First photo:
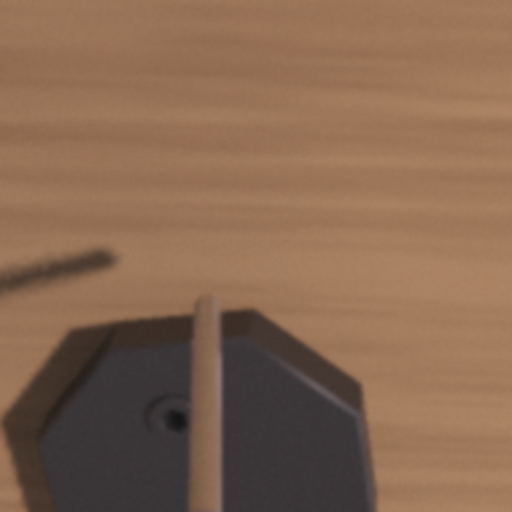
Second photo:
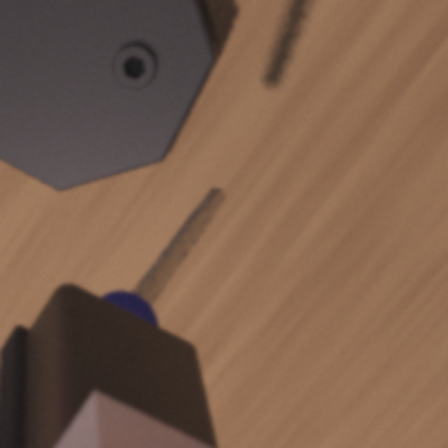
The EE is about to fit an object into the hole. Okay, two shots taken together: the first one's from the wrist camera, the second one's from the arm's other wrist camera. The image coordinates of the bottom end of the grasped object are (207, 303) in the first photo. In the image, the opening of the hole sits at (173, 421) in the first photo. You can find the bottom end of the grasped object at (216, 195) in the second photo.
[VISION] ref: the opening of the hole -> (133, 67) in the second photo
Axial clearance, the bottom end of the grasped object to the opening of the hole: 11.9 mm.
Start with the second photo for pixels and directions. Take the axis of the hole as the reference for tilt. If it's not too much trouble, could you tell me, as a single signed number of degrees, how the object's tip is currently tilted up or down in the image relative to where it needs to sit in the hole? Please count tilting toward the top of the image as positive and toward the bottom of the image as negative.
+5°

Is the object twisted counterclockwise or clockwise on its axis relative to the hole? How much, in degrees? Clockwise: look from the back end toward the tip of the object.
Unclear from this view: probably between 10° counterclockwise and 38° counterclockwise. I'd look again from closer, or from another side.

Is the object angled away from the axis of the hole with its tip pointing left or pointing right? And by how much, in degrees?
Right, 5°

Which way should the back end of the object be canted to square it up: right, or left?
It should be canted right.

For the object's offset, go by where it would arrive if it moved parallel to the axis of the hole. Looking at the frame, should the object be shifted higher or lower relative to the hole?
Higher

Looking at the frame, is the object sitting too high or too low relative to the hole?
Too low

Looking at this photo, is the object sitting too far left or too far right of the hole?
It's sitting too far right.

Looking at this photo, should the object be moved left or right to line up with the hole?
It should be moved left.
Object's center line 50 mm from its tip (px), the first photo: (204, 487)
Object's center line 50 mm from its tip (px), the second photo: (147, 291)
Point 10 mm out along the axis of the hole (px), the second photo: (123, 74)
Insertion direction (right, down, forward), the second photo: [0.27, -0.29, 0.92]
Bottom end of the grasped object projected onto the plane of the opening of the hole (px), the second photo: (224, 182)
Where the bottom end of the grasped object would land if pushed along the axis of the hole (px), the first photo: (216, 270)
